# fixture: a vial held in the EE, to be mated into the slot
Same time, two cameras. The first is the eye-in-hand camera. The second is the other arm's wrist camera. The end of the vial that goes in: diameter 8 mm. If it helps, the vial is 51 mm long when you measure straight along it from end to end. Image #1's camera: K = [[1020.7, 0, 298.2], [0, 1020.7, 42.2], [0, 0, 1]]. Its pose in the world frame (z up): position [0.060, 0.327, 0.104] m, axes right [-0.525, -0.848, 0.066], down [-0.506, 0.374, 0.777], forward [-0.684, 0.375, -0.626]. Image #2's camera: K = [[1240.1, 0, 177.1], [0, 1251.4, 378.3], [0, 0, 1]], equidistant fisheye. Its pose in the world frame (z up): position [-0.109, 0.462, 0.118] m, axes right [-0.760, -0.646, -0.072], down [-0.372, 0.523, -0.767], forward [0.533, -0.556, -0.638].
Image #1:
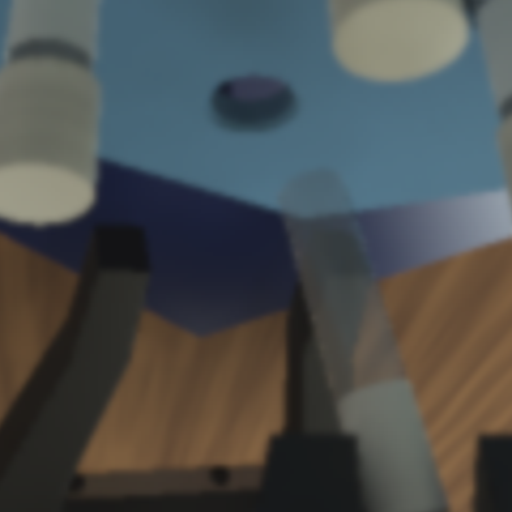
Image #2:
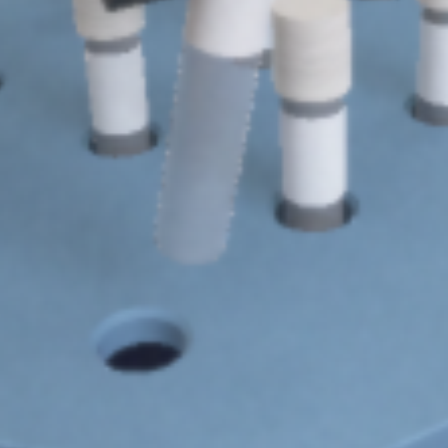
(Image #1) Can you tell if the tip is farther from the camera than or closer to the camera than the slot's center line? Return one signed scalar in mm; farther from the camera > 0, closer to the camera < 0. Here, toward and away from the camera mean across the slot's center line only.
0.8

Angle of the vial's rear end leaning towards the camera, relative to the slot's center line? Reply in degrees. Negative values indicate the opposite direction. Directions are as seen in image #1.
-4

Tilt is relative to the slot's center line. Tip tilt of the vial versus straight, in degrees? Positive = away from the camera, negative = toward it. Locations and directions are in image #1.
-4°
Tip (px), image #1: [310, 184]
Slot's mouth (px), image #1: [252, 105]
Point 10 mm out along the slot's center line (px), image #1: [255, 174]
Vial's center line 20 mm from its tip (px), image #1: [358, 347]
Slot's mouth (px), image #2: [141, 338]
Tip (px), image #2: [188, 245]
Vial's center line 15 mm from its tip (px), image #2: [208, 127]
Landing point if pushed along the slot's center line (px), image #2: [195, 328]
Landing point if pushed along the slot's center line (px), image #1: [303, 105]
